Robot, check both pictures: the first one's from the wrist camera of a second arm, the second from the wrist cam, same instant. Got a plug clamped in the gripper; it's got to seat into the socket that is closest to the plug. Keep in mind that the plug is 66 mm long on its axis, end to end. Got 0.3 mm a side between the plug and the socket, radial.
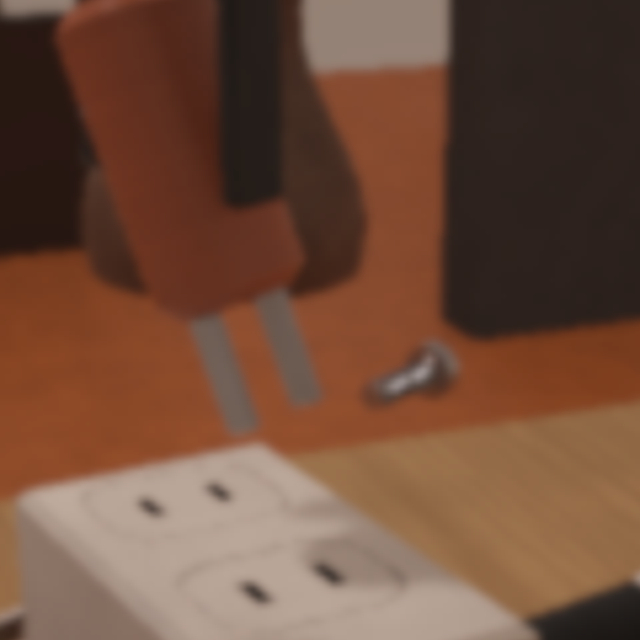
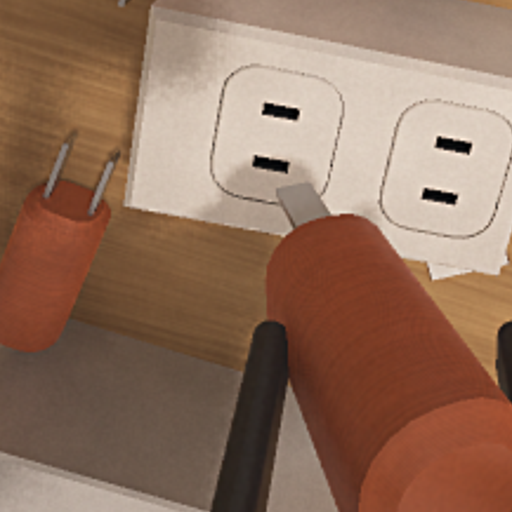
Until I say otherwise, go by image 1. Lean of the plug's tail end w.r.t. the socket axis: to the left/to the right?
left
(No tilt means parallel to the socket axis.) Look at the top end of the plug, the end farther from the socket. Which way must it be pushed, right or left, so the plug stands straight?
Right
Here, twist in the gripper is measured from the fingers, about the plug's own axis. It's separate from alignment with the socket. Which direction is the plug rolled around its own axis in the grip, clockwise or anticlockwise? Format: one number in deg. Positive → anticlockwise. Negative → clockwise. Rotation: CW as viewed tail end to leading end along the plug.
+1
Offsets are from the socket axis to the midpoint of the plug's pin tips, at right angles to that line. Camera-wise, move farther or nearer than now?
Nearer
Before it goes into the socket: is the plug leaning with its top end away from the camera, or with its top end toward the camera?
away
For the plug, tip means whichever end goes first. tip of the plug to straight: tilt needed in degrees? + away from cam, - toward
+13°
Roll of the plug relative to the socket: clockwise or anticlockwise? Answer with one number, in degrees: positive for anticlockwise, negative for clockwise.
+12
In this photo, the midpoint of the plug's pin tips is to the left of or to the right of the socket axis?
left
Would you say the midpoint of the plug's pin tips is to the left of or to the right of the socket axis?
left
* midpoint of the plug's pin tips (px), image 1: (277, 418)
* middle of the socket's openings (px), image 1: (292, 583)
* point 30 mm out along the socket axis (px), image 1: (291, 399)
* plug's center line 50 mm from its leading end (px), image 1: (163, 97)
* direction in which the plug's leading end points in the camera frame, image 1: [0.32, 0.93, 0.18]
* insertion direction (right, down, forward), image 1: [-0.03, 0.92, 0.39]
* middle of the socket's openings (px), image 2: (275, 138)
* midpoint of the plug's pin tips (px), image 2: (293, 220)
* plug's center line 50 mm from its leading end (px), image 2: (400, 415)
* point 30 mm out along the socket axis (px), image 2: (249, 224)
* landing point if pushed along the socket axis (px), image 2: (308, 151)
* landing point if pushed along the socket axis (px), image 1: (278, 563)
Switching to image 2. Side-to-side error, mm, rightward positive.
7 mm
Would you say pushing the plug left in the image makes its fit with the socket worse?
No
